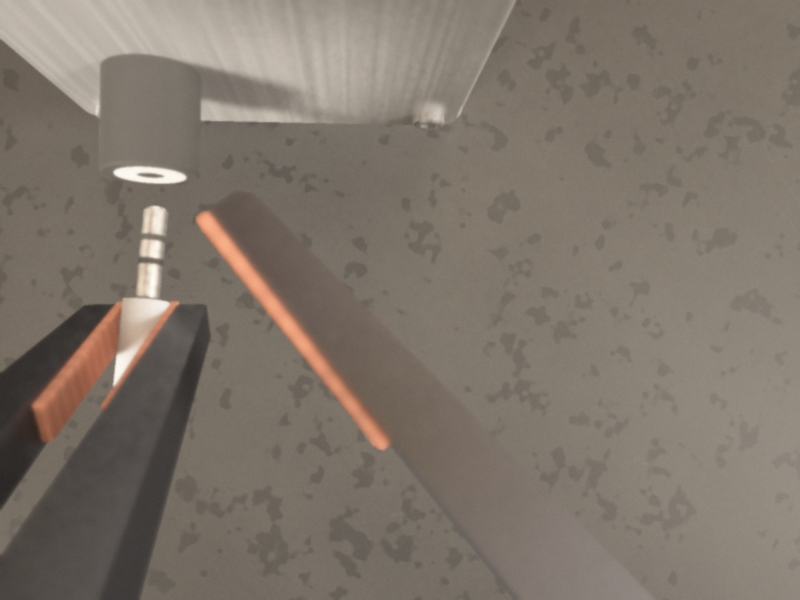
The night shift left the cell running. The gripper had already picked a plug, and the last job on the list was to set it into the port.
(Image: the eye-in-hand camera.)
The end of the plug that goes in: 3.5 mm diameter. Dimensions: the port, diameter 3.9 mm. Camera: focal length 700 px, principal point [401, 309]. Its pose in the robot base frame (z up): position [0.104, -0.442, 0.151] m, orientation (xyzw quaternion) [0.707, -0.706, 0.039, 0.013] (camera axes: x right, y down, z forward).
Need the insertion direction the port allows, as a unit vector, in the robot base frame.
[1.00, 0.00, 0.00]
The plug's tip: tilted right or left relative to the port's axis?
right
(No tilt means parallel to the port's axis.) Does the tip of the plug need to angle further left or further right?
Further left
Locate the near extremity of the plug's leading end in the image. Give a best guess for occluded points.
[156, 206]
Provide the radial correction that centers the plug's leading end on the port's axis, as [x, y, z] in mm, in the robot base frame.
[0.0, -0.1, 3.6]
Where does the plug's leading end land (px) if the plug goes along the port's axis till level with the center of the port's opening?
[156, 180]
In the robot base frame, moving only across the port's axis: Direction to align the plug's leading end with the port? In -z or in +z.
+z
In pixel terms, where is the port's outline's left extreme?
[136, 174]
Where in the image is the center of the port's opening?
[150, 175]
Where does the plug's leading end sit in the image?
[156, 208]
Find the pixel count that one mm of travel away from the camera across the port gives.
1.5
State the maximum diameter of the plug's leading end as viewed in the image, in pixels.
17 px
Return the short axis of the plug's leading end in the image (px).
4 px
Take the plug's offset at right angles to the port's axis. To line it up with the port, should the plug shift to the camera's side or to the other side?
the camera's side
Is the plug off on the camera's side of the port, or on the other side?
the other side
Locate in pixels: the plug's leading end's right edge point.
[165, 209]
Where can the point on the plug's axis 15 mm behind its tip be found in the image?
[145, 307]
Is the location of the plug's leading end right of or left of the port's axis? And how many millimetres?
right, 0.9 mm
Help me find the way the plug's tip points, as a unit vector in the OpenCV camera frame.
[0.07, -0.99, 0.11]
